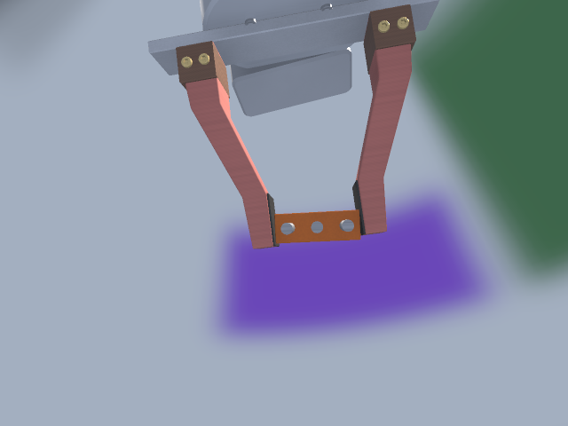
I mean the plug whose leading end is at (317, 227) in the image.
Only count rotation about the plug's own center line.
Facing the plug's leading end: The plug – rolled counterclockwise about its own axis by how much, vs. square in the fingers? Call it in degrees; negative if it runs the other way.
-5
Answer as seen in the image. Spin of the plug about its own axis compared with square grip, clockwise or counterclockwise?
Clockwise
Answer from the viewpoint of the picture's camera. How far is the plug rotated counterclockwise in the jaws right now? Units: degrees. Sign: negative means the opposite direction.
-5
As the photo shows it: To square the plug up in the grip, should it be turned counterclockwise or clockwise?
Counterclockwise
